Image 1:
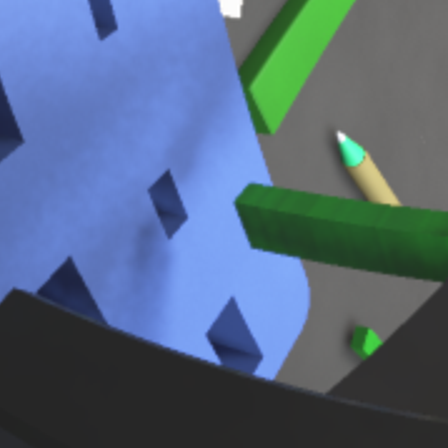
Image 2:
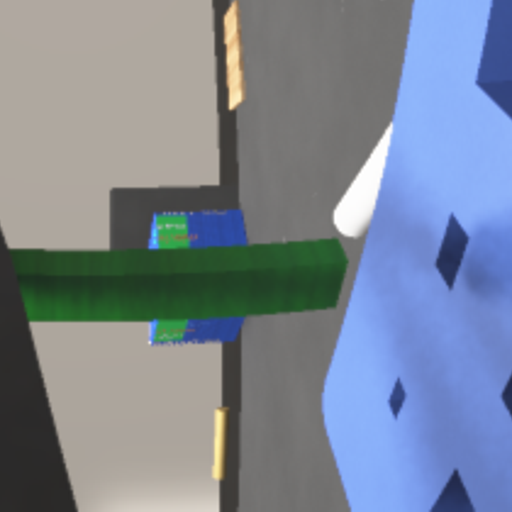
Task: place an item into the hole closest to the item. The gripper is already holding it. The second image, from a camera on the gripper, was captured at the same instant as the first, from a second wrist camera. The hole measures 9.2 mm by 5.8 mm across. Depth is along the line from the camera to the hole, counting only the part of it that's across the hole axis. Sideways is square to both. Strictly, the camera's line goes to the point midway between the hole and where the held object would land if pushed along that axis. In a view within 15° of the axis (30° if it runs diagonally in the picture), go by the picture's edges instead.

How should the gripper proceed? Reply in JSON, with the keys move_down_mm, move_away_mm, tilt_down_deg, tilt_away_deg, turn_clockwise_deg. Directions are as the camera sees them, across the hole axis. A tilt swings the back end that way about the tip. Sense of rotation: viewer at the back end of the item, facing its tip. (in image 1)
{"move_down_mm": 1.1, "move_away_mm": 0.8, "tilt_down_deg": 0, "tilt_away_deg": 0, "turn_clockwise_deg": 0}
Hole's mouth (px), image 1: (168, 204)
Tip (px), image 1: (250, 215)
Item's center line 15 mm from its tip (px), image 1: (342, 232)
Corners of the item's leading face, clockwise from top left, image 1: (249, 181), (266, 228), (251, 248), (232, 201)
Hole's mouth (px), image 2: (451, 252)
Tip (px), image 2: (337, 273)
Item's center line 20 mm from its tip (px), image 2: (179, 284)
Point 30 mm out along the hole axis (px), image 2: (229, 275)
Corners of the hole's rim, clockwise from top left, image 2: (451, 211), (469, 237), (450, 291), (434, 264)
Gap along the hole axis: 15.9 mm
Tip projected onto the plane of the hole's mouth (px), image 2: (448, 258)
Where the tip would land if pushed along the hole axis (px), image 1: (166, 196)
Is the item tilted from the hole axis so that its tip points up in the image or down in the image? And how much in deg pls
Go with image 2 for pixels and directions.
0 degrees
